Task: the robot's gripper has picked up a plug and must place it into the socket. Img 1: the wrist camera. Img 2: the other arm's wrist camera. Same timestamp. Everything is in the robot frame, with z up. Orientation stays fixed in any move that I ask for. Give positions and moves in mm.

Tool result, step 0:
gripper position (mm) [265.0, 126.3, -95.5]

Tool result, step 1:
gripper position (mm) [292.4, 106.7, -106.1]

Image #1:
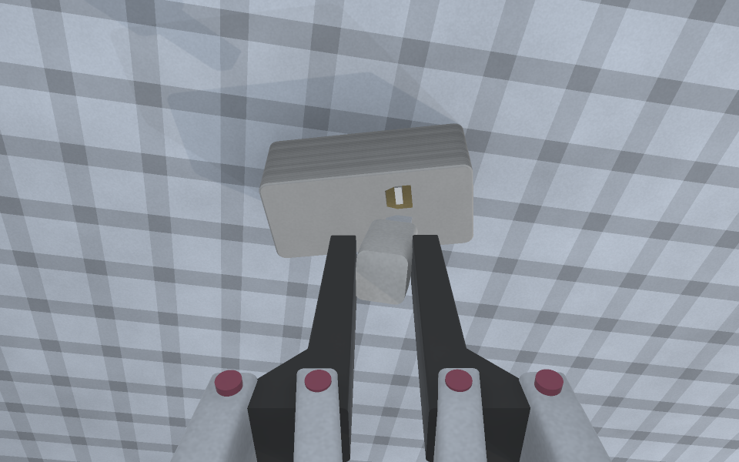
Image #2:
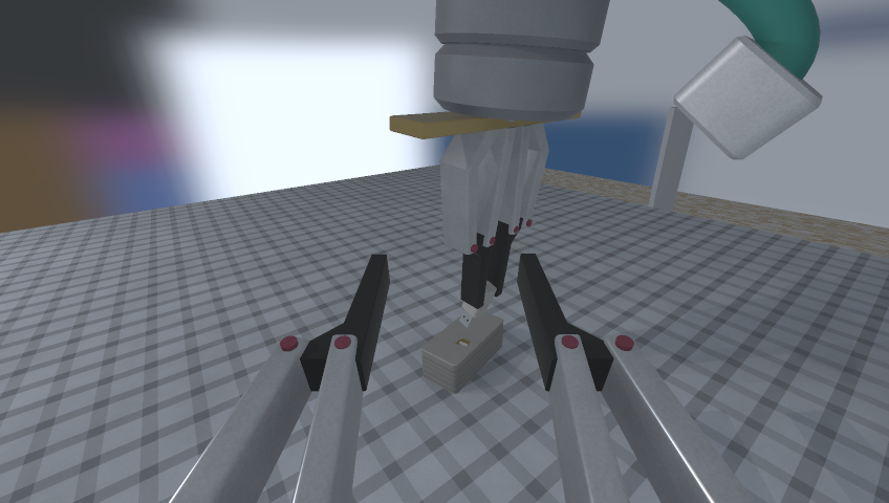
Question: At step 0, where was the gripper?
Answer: [265.0, 126.3, -95.5]
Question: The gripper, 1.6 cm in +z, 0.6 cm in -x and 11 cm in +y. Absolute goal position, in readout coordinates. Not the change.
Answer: [286.4, 216.7, -90.1]
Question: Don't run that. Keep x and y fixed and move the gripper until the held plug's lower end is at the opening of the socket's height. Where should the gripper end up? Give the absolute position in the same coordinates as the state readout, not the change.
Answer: [292.4, 106.7, -123.2]
